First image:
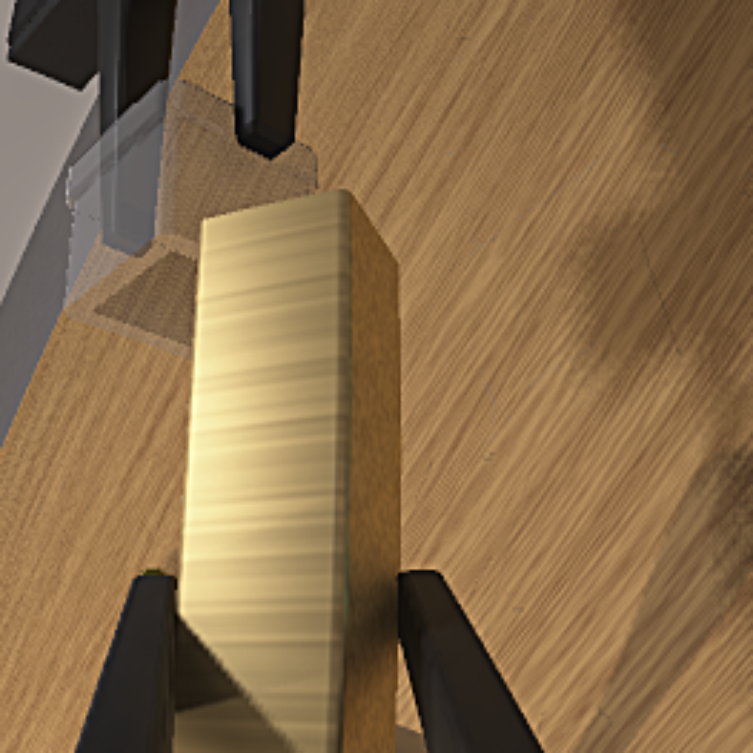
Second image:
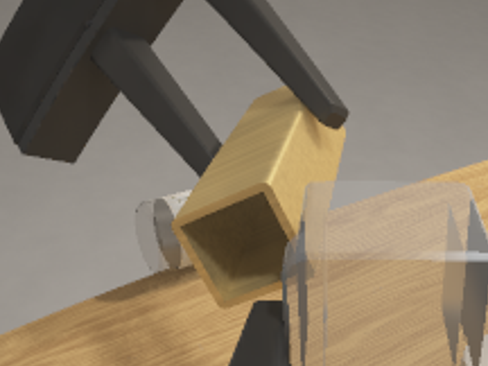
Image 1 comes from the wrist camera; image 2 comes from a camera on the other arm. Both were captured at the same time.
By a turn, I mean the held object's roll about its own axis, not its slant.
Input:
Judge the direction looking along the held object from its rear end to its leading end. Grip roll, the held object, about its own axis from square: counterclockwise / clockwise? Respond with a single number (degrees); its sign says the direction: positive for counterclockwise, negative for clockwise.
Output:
27
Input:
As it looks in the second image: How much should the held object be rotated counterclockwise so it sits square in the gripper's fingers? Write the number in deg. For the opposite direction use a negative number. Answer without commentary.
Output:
27
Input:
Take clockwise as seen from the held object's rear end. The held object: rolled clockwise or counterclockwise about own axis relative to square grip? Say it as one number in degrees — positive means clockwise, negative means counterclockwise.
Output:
-27
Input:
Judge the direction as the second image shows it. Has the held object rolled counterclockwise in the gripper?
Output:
no
